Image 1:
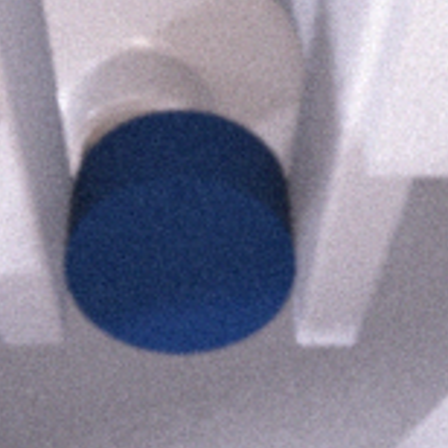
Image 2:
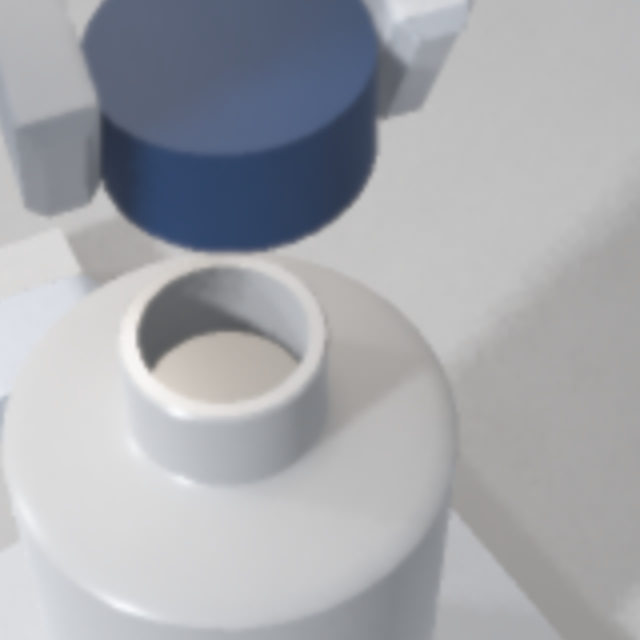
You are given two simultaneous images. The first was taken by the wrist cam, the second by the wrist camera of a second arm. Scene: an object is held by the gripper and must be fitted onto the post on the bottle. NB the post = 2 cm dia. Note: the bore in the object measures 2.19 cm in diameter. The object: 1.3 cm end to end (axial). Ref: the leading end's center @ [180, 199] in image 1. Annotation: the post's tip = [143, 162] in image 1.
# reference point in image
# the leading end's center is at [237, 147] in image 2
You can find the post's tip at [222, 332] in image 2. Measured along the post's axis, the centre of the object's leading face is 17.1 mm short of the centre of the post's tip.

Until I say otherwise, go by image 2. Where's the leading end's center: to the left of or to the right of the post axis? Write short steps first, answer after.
Leading end at [237, 147], post at [222, 332]
Gap along the axis ≈ 17.1 mm
Pushed straight on, it lands at [242, 270]
Its miss has a component of 23.1 px to the right
Scale that way ≈ 10.5 px/mm
Offset = 23.1 / 10.5 = 2.2 mm
Final answer: Right

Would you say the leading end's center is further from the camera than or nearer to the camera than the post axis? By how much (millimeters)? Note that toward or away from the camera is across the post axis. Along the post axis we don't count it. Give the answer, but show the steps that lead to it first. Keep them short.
Image 2: leading end at [237, 147], post at [222, 332]
Image 1: leading end at [180, 199], post at [143, 162]
Let g be the gap along the axis, d the offset away from image 2's camera, and s the offset to the right in image 2
s ≈ 2.2 mm
In image 2 it looks 16.4 mm out along the axis: 0.61 g + 0.79 d - 0.01 s = 16.4
In image 1 it looks 4.3 mm out along the axis: 0.57 g - 0.79 d + 0.22 s = 4.3
Solving: g = 17.2 mm, d = 7.5 mm
Final answer: 7.5 mm further
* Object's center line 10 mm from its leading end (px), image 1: [180, 254]
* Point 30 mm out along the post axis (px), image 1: [146, 317]
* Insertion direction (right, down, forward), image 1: [-0.03, -0.64, 0.76]
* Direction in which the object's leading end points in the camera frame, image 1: [0.00, -0.65, 0.76]
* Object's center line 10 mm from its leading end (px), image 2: [229, 68]
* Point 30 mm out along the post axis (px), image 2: [208, 105]
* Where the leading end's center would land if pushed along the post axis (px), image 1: [175, 118]

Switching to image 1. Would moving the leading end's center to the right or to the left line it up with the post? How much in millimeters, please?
4.3 mm left

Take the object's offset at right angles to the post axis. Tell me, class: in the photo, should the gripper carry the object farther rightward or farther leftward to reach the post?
It should carry it farther leftward.
